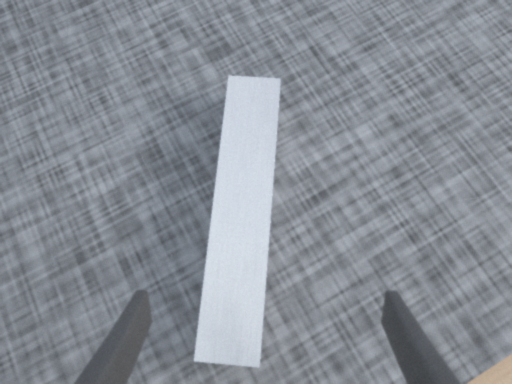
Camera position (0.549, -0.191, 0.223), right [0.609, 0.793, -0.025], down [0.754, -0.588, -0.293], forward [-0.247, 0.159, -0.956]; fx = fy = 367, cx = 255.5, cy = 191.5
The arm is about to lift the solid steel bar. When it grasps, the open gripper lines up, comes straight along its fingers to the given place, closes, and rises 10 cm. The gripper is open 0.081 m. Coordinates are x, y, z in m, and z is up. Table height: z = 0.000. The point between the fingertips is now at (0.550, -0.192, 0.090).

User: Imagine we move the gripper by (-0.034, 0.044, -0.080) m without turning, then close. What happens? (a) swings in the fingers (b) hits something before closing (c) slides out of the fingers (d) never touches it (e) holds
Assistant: b

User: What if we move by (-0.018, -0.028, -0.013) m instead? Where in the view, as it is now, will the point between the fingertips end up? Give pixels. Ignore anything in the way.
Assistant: (179, 314)

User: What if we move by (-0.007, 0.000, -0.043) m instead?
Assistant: (256, 294)

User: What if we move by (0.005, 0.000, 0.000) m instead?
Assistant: (274, 319)

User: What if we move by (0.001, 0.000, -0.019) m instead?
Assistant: (267, 309)

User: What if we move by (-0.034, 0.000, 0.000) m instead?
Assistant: (209, 231)

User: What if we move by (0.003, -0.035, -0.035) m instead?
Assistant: (204, 366)

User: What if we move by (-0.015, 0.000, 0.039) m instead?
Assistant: (229, 259)

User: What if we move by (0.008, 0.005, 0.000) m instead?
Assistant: (290, 316)
